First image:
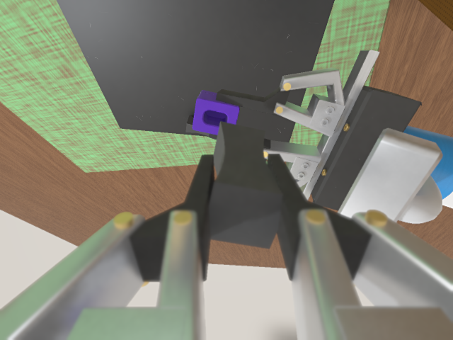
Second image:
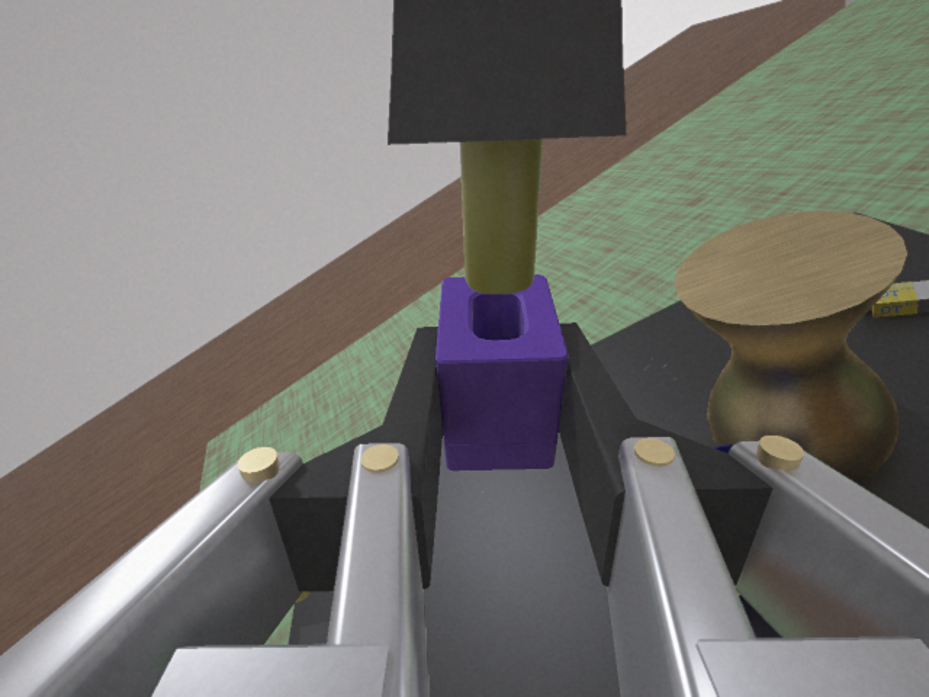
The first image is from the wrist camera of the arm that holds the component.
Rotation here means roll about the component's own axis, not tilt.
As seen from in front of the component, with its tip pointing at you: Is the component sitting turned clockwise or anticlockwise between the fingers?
anticlockwise
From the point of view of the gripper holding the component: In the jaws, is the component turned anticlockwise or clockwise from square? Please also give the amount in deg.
13° clockwise
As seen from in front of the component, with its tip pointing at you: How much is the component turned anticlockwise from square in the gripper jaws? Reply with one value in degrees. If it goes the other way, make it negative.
13
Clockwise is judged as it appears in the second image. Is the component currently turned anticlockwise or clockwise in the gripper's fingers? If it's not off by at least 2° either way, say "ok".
clockwise
